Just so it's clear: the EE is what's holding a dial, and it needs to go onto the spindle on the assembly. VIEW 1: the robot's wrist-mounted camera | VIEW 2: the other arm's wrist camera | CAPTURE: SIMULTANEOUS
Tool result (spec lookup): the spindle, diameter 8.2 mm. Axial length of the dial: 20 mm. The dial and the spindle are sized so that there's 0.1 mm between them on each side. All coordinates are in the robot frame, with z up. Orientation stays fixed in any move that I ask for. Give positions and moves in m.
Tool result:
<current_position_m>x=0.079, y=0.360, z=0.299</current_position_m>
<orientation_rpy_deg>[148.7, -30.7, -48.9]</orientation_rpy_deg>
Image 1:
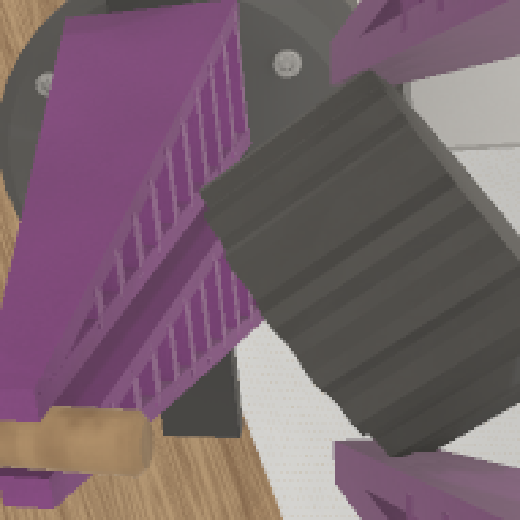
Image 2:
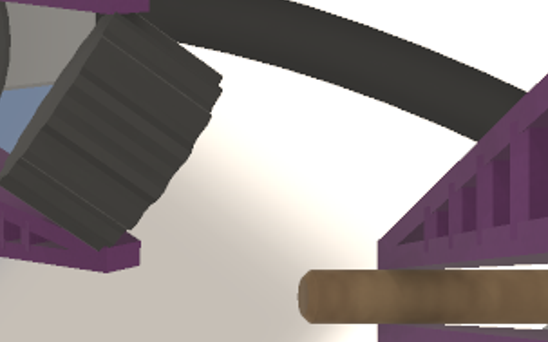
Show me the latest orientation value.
[148.7, -30.7, -48.9]
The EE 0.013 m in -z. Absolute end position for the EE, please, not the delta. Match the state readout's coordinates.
x=0.079, y=0.360, z=0.286
